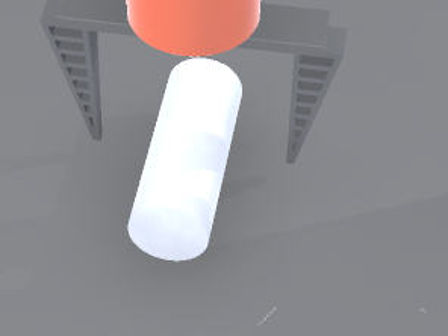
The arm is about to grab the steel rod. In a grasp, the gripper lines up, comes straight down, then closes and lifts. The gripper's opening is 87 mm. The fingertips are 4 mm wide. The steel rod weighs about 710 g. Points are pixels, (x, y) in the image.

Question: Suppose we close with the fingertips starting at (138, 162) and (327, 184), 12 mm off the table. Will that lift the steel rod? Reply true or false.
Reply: true
